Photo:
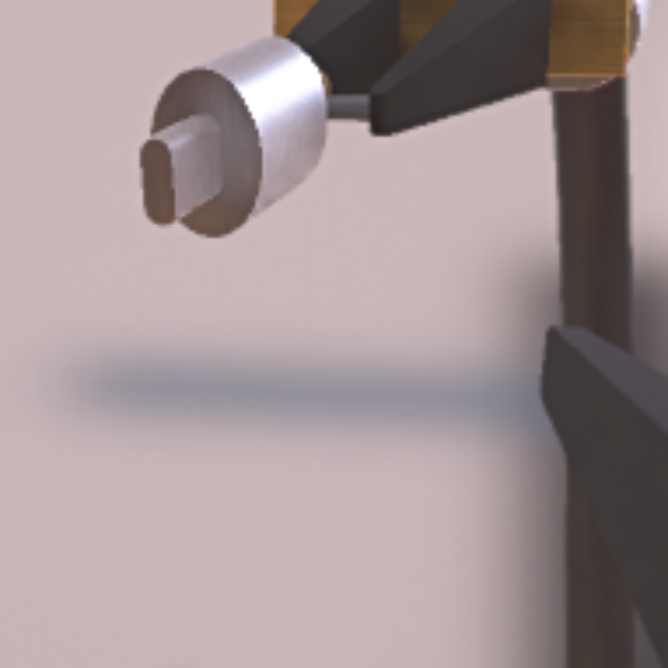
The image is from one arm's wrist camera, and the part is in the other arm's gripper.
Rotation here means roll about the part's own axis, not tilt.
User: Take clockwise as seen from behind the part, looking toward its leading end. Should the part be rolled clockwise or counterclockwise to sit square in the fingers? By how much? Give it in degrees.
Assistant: 0°
